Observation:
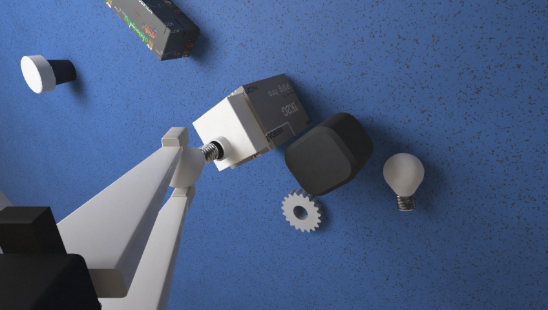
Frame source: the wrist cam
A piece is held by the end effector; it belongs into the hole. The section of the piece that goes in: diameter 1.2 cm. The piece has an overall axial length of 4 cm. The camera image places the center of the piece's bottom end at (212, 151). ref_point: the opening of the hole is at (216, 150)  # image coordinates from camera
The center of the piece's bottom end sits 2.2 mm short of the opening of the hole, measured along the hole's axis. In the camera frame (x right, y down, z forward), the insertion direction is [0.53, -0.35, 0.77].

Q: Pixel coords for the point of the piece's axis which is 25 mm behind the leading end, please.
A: (182, 165)
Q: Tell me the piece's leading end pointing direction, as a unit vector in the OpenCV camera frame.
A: [0.55, -0.34, 0.77]
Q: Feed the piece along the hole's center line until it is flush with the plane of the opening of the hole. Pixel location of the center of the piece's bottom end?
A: (214, 149)
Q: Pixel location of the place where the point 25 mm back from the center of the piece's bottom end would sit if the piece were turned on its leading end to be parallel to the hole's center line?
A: (183, 165)
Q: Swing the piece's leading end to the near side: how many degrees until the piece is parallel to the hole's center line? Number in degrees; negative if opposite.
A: -1
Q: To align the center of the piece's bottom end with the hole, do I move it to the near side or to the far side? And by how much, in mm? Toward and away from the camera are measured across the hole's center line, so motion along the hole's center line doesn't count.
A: Near side, 1 mm
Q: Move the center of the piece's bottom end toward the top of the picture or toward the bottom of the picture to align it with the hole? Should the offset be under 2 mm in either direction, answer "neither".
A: neither
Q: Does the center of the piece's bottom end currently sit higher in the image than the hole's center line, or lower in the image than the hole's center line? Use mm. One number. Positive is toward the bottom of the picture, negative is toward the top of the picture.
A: -1
